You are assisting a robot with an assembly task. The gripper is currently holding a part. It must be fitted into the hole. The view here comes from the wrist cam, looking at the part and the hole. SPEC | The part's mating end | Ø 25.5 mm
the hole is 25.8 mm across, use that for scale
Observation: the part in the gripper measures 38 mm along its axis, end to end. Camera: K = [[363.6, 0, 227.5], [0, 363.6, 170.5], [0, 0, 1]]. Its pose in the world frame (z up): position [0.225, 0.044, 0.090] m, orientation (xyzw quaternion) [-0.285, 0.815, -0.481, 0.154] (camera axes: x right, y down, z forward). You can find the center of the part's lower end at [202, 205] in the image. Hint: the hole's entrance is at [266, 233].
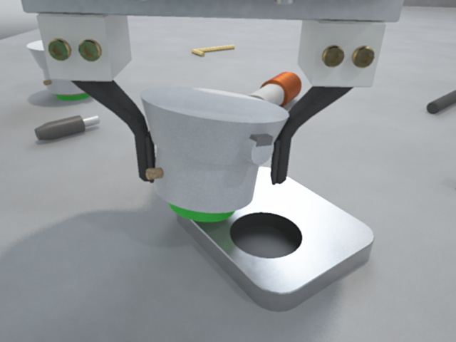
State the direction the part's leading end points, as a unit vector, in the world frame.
[0.01, 0.18, -0.98]
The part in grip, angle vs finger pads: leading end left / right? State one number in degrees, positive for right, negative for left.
-7
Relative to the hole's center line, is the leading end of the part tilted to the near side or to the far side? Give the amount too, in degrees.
near side, 8°
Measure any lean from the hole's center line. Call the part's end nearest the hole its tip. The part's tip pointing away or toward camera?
toward
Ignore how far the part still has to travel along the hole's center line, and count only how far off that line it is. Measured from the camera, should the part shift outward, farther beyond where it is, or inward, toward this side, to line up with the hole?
Inward
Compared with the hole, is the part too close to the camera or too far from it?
Too far
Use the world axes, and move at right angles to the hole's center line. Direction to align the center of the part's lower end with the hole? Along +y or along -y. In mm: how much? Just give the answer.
-y, 7 mm
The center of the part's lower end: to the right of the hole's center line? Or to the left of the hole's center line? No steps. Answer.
left
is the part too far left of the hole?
yes
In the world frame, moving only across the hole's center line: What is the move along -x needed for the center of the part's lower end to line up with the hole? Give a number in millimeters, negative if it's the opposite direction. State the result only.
24
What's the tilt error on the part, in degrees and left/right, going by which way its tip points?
7° left
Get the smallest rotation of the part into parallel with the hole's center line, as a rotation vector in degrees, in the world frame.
[-10, 1, 0]
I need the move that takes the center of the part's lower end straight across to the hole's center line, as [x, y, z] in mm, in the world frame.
[-24.0, -6.8, 0.0]
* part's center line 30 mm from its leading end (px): [212, 126]
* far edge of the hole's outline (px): [264, 211]
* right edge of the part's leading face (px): [234, 209]
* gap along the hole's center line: 5 mm
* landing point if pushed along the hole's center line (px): [202, 216]
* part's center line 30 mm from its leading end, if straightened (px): [201, 129]
